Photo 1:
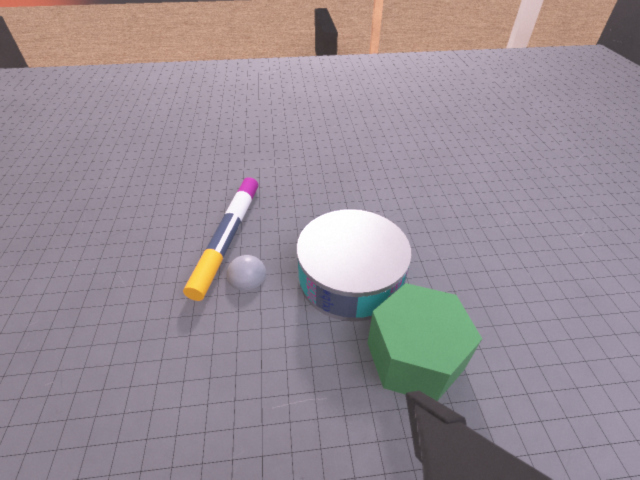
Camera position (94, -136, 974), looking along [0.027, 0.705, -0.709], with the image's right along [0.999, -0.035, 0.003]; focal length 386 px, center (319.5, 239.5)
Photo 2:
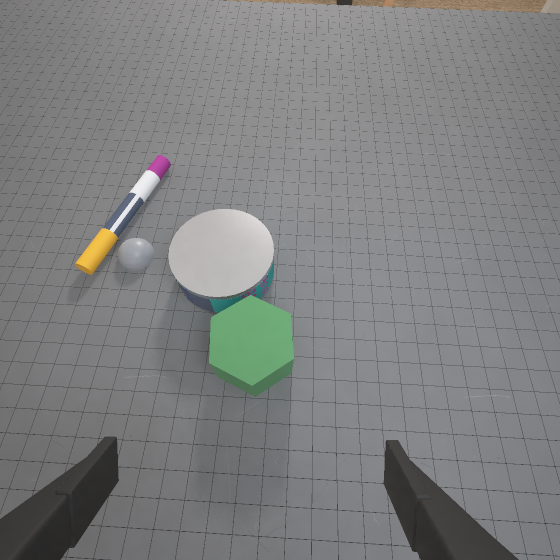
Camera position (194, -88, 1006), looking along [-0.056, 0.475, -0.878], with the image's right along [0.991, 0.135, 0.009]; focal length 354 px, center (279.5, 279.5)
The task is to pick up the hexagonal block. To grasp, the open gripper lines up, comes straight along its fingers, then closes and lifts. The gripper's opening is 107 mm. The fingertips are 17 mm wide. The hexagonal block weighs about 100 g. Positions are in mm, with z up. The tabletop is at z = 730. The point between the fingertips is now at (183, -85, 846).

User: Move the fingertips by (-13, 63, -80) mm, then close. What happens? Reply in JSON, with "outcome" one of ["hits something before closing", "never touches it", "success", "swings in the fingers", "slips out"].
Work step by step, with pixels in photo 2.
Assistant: Open fingertips: (178, 357) and (334, 359)
Their height above the table: 36 mm
Way in: clear.
The fingers overlap it by 10 mm from their tips.
Width at the pads: 57 mm
Once gripped, the pads press on it about 5° from head-on.
Weight: about 100 g
Center of mass: (252, 346)
The pads can hold that.
Answer: {"outcome": "success"}
